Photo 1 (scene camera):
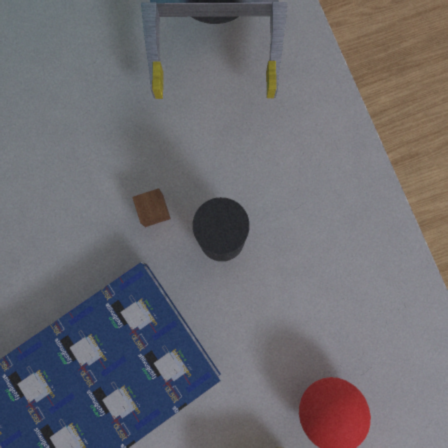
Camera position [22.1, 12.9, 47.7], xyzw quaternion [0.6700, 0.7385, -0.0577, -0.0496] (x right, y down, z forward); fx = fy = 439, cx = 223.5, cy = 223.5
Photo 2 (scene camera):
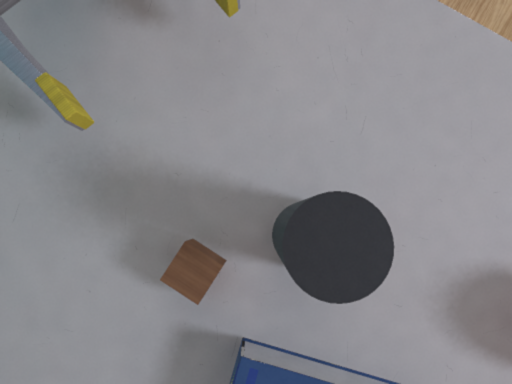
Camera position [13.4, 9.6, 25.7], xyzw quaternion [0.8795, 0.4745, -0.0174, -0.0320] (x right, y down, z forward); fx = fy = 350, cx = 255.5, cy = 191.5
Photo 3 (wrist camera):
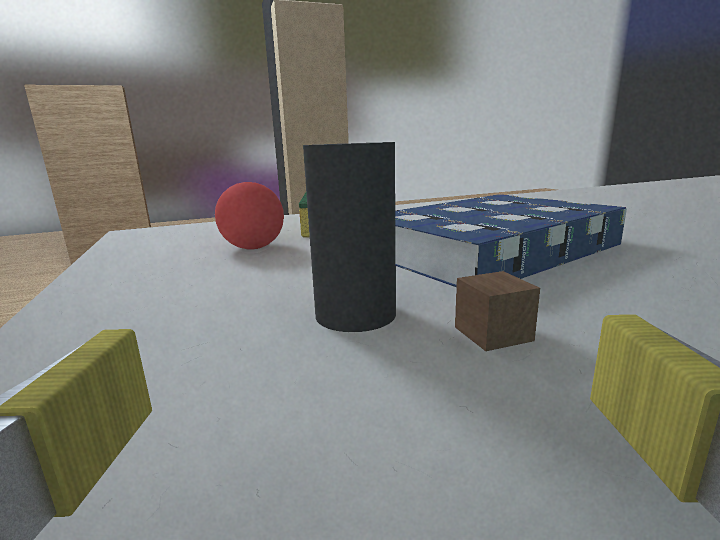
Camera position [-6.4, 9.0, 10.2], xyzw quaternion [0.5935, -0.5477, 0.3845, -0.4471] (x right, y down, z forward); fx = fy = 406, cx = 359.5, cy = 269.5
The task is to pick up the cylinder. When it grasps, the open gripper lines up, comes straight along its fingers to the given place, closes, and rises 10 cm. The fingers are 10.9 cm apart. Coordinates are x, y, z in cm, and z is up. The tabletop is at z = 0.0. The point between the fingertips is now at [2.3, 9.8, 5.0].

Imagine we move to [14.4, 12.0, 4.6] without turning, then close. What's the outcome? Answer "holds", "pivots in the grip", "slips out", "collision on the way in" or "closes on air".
slips out

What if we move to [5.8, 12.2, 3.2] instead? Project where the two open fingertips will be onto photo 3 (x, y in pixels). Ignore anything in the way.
[152, 362] and [469, 353]

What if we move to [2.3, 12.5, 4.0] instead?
[58, 404] and [481, 393]

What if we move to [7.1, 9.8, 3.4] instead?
[233, 338] and [530, 330]

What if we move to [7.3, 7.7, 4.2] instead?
[290, 317] and [593, 308]

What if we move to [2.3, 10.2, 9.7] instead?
[87, 174] and [611, 156]

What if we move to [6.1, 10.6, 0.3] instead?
[213, 426] and [508, 419]

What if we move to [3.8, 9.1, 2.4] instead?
[217, 422] and [585, 413]
